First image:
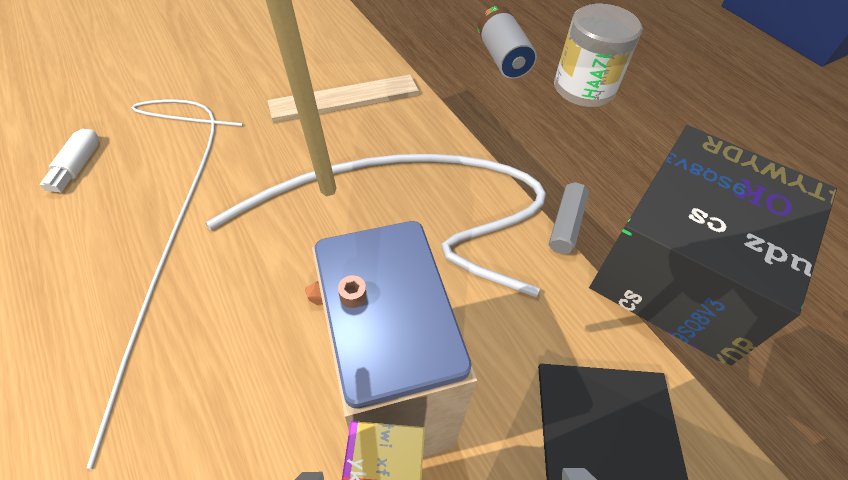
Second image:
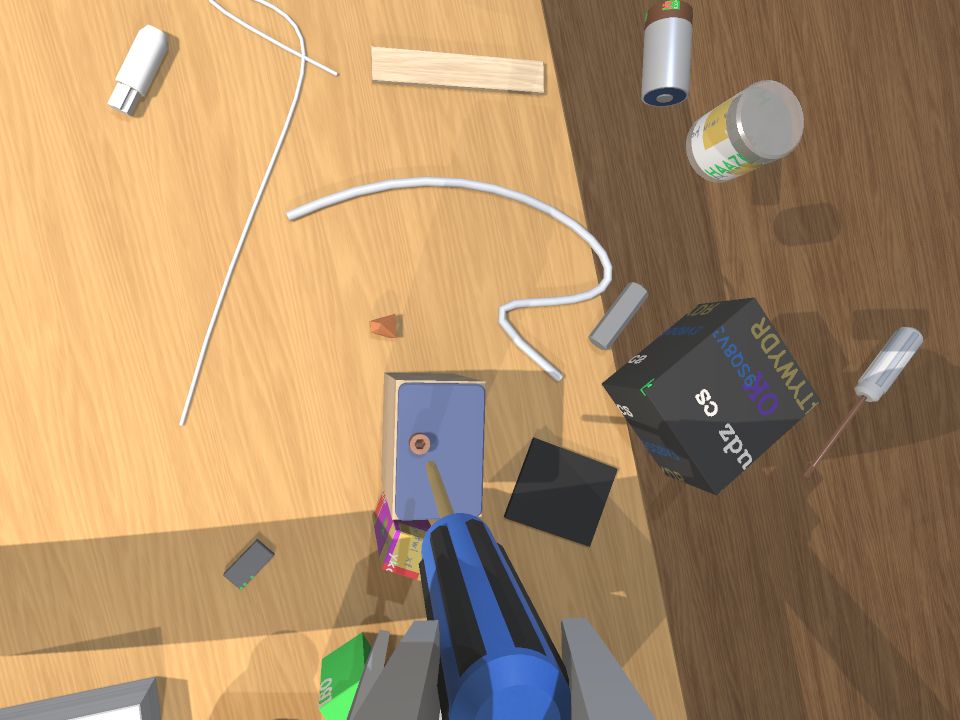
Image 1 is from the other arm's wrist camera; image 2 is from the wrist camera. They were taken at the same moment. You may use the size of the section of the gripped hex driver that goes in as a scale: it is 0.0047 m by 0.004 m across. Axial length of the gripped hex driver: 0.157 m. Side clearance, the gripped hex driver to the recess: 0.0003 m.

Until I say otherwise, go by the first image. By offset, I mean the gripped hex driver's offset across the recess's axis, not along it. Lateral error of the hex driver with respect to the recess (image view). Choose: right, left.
Left
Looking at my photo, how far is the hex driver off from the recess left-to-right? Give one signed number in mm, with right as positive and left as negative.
-2 mm
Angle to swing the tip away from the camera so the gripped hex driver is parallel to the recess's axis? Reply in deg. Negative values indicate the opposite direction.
-4
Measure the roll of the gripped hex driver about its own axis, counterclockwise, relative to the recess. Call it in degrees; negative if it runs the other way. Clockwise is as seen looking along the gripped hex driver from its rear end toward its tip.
3
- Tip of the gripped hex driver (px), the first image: (328, 190)
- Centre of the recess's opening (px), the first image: (351, 287)
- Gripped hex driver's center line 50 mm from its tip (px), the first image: (288, 38)
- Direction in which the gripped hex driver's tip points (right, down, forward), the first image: [0.01, 0.53, 0.85]
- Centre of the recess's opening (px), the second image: (420, 444)
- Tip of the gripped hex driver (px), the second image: (430, 465)
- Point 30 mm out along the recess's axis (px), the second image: (428, 455)
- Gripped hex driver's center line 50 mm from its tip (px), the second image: (443, 504)
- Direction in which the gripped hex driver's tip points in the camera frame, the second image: [-0.16, -0.07, 0.98]
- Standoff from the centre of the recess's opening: 54 mm
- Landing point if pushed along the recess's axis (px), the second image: (415, 444)
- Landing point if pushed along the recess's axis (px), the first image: (345, 288)
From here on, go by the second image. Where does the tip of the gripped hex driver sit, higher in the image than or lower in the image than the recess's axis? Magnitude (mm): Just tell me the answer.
0 mm
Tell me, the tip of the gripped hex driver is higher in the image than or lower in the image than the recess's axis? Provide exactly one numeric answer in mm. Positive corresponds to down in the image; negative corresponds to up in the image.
0
